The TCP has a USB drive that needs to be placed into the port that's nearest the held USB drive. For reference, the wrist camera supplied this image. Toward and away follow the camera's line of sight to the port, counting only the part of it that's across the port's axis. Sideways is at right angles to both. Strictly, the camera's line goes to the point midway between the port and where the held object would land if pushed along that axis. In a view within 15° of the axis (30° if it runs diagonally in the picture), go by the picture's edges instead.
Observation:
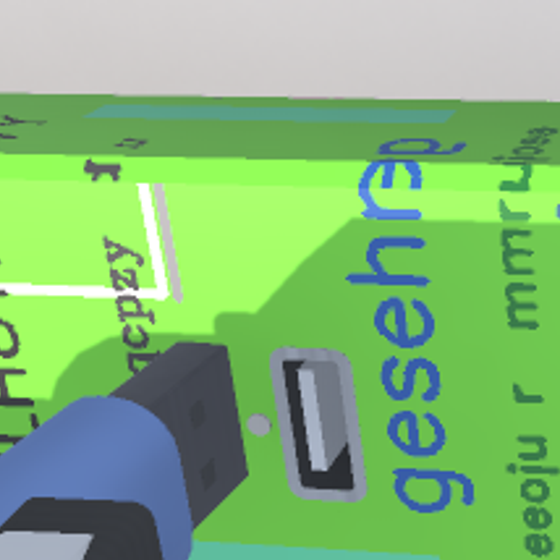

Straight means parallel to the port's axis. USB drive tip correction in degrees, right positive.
-4
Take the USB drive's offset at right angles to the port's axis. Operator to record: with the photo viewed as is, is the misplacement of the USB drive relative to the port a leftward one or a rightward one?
Leftward
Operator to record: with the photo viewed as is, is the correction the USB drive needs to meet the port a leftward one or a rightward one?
Rightward
